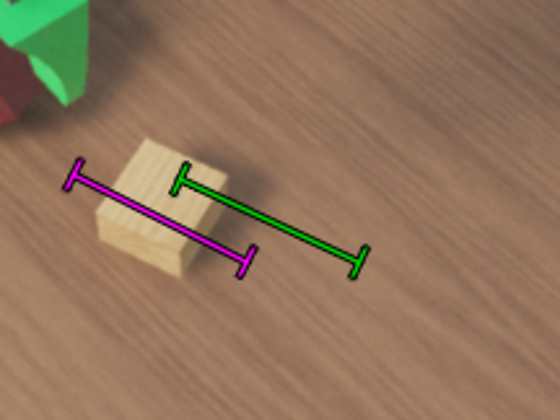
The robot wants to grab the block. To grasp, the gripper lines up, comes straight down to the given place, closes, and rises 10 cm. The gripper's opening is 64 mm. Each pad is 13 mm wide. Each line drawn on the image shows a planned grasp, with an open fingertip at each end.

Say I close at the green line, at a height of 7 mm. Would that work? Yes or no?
No
